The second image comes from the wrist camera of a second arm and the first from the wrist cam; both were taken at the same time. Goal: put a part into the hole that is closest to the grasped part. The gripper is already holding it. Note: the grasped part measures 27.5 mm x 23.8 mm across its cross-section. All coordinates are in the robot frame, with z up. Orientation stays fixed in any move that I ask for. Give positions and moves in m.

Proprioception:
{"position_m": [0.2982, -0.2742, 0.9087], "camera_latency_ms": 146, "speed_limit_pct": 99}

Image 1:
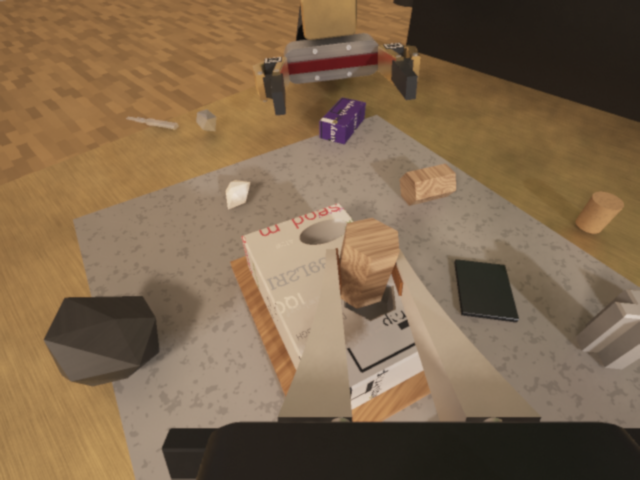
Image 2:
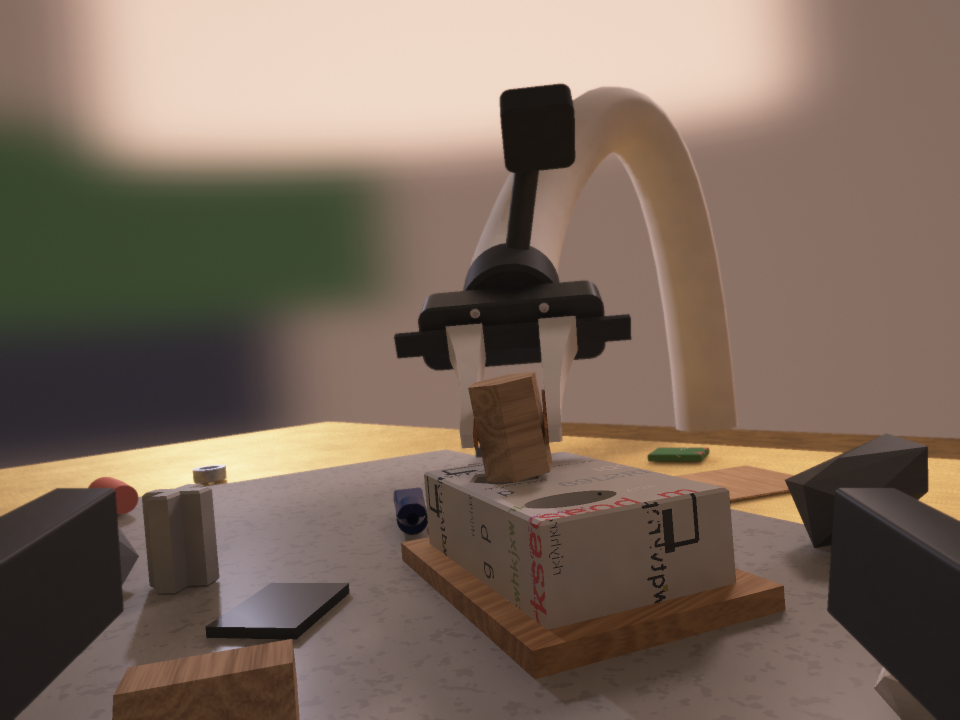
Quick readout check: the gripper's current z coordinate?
0.9087
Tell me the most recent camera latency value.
146 ms
